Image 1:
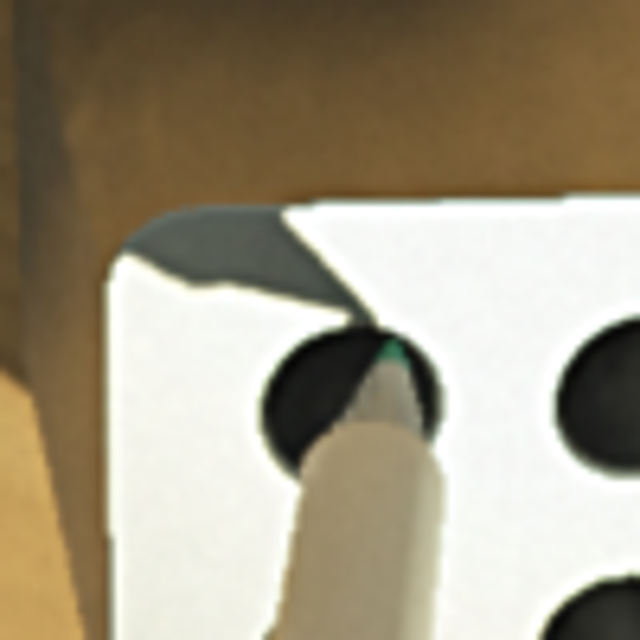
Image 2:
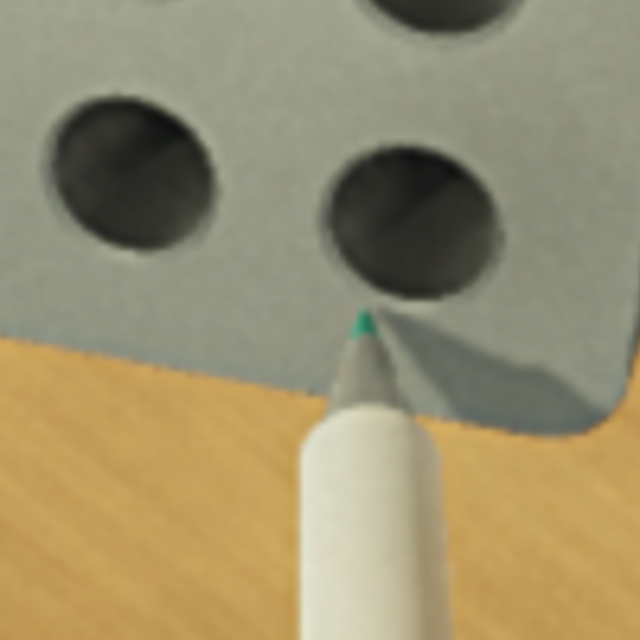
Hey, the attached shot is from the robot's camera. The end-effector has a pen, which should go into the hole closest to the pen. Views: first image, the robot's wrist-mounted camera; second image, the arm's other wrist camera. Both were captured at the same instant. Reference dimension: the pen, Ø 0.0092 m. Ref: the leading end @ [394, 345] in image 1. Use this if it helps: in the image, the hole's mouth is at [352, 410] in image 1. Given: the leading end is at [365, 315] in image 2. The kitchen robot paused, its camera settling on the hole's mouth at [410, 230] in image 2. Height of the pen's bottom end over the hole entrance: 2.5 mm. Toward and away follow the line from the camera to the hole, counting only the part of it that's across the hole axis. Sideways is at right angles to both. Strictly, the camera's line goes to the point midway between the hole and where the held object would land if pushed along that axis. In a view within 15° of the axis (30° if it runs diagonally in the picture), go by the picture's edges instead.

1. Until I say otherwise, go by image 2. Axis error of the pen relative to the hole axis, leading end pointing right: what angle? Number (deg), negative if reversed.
-14
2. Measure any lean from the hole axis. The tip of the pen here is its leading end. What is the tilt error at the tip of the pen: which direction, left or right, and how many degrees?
Left, 14°
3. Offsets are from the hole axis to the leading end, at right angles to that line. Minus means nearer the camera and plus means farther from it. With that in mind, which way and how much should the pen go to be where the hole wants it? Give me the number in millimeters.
-6 mm
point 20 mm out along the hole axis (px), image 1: [409, 552]
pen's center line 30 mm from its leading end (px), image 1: [363, 565]
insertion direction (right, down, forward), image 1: [-0.25, -0.56, 0.79]
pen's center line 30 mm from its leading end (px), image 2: [373, 549]
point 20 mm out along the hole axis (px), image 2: [341, 364]
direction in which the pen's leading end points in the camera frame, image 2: [0.02, -0.50, 0.86]
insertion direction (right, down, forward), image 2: [0.27, -0.48, 0.84]
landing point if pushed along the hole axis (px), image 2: [373, 298]
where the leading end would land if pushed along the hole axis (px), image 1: [387, 329]
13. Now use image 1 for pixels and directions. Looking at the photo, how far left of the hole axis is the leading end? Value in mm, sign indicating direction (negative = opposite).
-4
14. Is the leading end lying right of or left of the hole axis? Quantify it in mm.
right, 4 mm
